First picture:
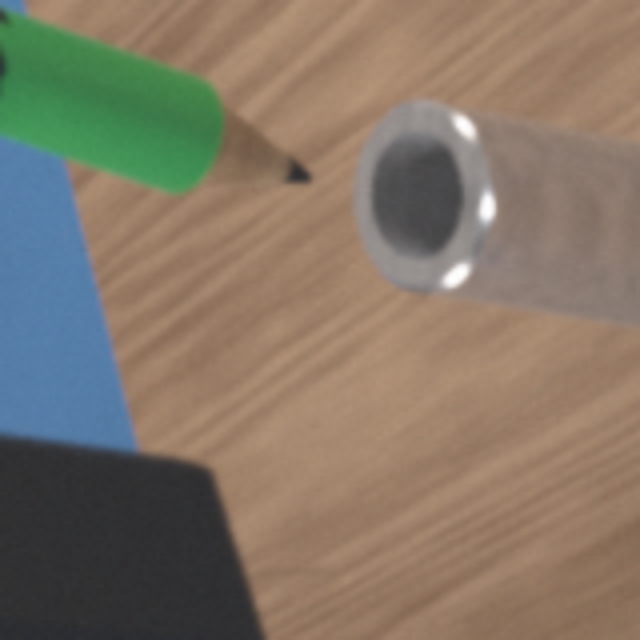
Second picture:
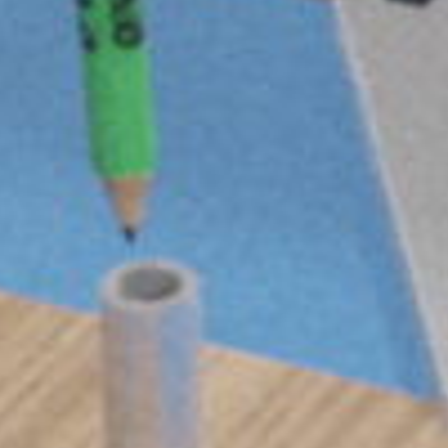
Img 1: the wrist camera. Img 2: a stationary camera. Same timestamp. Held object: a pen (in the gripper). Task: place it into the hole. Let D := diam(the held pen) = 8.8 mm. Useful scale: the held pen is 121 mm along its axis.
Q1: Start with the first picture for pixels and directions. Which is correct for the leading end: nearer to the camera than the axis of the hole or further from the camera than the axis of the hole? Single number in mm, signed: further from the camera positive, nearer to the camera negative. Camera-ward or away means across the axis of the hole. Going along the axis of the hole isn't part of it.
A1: 2.7
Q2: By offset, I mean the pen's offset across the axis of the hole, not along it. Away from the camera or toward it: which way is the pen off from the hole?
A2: away
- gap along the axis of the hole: 7.3 mm
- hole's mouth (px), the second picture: [148, 284]
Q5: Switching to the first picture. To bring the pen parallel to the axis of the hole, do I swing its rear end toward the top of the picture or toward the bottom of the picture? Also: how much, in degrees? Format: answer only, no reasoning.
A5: down, 8 degrees
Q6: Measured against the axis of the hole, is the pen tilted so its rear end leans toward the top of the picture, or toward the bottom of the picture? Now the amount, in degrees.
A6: up, 8 degrees
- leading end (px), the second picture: [130, 242]
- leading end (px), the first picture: [308, 178]
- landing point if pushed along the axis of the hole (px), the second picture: [131, 290]
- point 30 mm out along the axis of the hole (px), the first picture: [66, 132]
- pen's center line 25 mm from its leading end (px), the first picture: [24, 79]
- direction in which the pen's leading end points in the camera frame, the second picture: [0.07, 0.97, 0.23]
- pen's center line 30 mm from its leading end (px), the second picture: [111, 35]
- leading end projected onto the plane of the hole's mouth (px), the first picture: [390, 192]
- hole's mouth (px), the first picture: [416, 194]
